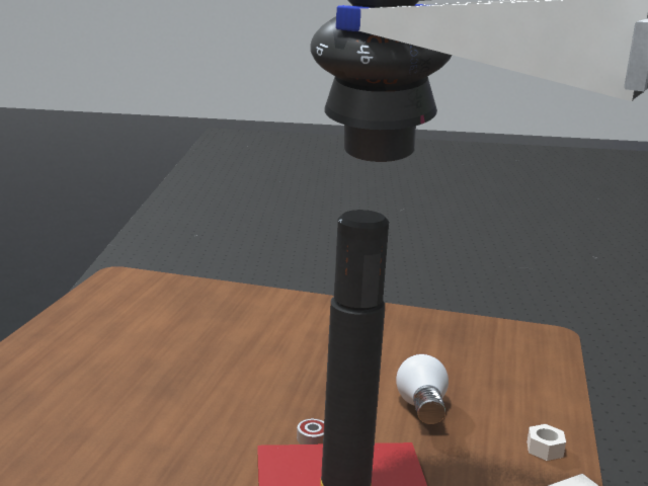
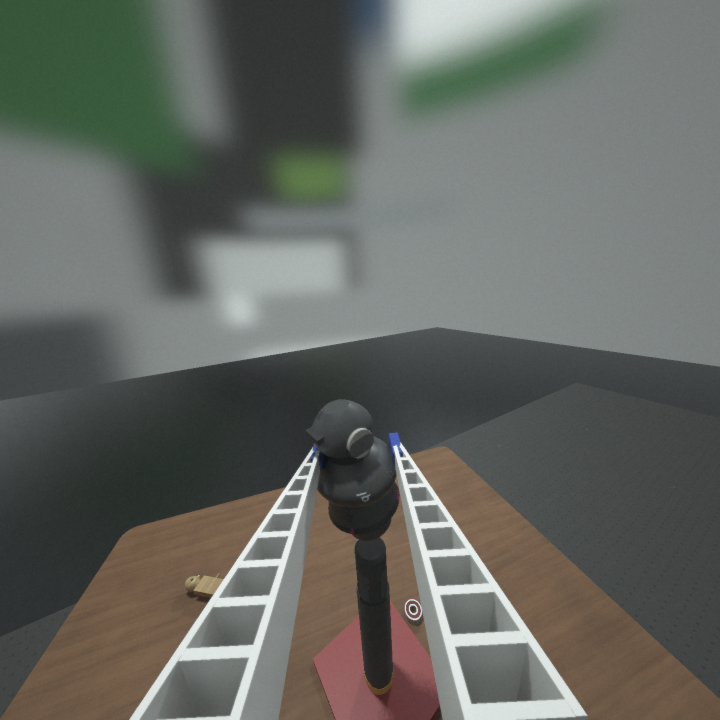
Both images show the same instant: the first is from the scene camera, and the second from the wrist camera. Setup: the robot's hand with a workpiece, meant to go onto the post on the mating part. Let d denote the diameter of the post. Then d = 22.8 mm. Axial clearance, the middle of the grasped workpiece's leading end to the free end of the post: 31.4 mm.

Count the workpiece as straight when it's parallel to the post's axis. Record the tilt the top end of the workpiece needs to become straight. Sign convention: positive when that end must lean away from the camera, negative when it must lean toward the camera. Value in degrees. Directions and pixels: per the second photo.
2°
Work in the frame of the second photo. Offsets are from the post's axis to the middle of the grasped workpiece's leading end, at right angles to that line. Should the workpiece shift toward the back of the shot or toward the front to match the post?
Toward the back
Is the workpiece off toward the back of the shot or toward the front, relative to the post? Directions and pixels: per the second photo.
Toward the front
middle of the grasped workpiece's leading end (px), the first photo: (379, 148)
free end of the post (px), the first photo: (363, 216)
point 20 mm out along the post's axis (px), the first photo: (366, 172)
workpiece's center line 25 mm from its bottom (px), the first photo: (380, 91)
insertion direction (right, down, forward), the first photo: [-0.05, 0.94, 0.34]
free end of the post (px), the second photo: (370, 546)
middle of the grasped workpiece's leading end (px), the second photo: (369, 518)
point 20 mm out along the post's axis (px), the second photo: (368, 525)
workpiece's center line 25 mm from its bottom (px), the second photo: (360, 489)
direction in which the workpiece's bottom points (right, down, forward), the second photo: [0.23, 0.92, 0.30]
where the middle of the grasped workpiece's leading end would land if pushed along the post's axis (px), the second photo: (371, 553)
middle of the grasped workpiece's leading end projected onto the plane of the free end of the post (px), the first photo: (374, 217)
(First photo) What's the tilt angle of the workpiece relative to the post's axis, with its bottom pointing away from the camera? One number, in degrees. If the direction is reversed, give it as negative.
10
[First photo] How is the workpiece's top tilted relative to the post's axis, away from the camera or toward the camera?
toward
